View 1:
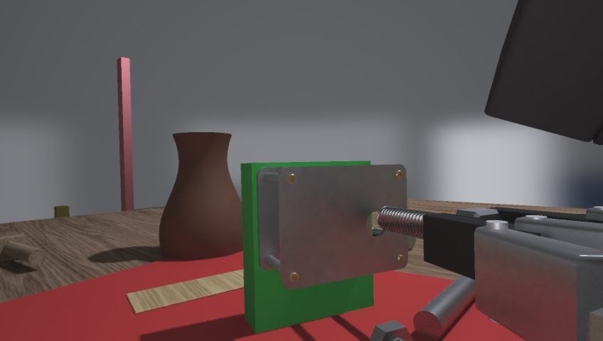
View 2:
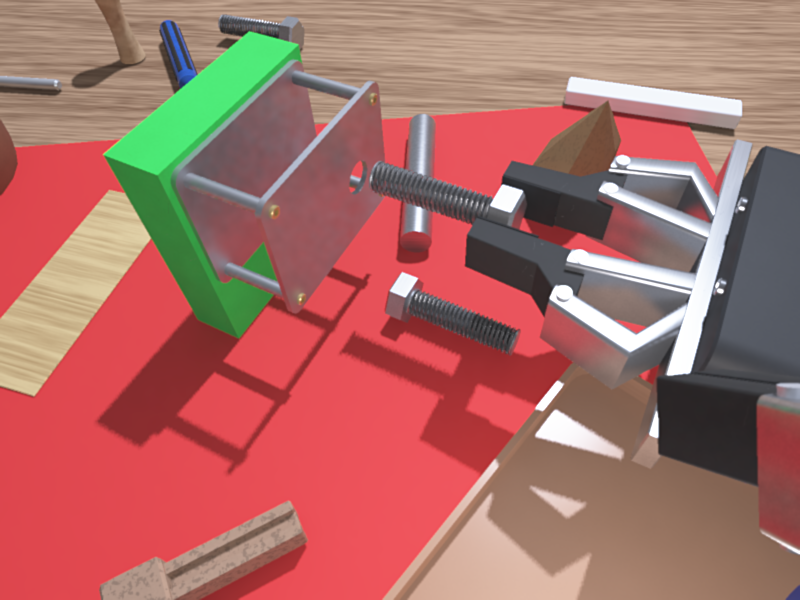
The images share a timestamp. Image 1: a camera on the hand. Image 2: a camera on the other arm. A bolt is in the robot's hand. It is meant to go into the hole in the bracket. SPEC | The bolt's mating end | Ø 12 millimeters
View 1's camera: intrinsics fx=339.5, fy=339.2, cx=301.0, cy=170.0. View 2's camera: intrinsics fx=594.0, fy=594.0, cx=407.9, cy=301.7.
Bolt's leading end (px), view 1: (386, 217)
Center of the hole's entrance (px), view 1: (376, 224)
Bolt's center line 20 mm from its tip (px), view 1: (415, 223)
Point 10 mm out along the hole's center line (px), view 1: (389, 227)
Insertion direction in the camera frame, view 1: [-0.42, 0.00, 0.91]
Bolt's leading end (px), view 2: (376, 176)
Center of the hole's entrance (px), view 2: (358, 177)
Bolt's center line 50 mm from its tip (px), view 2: (503, 217)
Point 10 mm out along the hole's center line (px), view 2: (381, 185)
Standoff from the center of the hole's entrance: 8 mm
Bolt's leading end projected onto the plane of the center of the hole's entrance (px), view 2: (356, 169)
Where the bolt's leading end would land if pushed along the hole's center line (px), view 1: (375, 215)
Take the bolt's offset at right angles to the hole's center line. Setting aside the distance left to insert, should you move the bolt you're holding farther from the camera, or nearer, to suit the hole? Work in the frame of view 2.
Farther
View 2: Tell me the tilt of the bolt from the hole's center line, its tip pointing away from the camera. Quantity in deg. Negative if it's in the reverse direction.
0.0
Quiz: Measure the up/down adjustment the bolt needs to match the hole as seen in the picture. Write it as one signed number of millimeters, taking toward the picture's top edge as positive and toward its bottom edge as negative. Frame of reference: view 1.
-4 mm
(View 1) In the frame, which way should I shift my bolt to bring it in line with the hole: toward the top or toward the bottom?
bottom
